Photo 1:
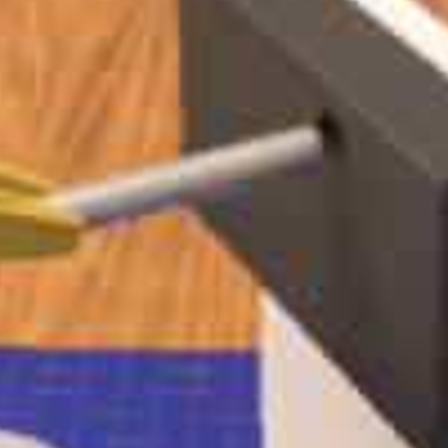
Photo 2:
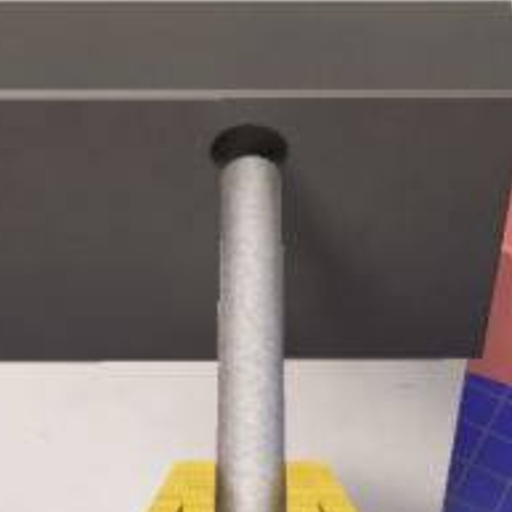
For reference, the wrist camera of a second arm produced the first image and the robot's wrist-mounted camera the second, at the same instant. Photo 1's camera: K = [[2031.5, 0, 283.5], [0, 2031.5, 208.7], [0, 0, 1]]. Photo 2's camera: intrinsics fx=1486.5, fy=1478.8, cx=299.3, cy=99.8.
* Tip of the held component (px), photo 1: [315, 147]
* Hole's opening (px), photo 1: [330, 140]
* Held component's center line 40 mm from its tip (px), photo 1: [84, 208]
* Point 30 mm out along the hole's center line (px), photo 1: [160, 185]
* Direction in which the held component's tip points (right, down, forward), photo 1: [0.89, -0.25, 0.38]
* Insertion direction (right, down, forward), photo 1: [0.89, -0.25, 0.39]
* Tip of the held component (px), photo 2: [251, 172]
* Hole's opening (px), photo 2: [249, 153]
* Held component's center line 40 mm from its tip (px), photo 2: [250, 448]
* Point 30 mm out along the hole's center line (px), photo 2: [249, 347]
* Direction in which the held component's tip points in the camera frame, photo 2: [-0.02, -0.69, 0.72]
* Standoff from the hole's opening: 2.9 mm
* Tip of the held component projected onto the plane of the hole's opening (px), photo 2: [251, 155]
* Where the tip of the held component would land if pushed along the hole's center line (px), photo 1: [331, 143]
